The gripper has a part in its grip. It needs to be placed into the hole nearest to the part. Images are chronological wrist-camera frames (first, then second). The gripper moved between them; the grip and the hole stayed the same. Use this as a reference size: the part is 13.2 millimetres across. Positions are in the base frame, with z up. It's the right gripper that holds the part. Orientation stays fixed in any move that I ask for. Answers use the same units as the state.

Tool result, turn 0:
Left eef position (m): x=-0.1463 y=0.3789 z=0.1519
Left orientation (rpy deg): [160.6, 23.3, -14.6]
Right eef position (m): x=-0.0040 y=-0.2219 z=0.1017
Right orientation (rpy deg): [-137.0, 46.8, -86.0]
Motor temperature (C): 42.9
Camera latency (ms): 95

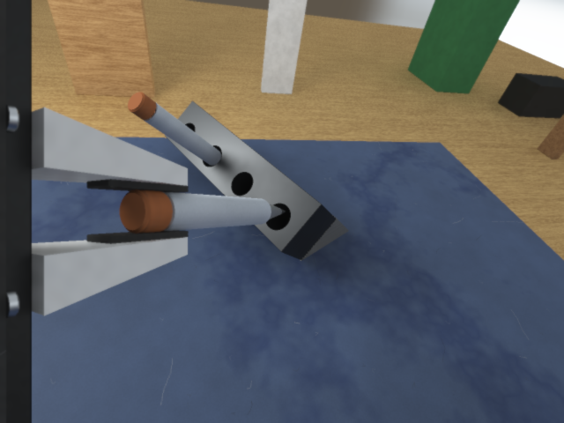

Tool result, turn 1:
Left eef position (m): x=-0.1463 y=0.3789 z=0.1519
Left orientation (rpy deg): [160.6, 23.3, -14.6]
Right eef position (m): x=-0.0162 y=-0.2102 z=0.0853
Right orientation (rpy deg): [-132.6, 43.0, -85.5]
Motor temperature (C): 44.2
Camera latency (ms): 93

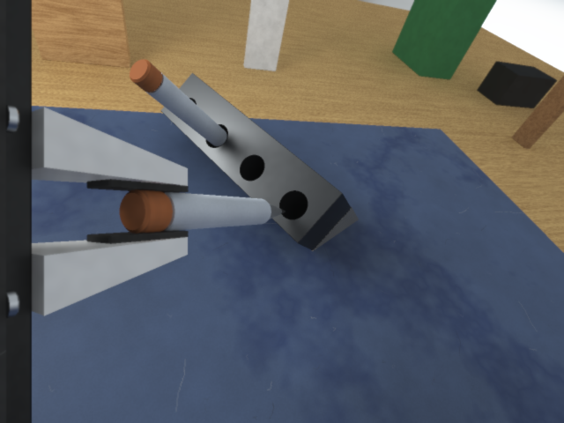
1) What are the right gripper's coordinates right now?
x=-0.0162 y=-0.2102 z=0.0853
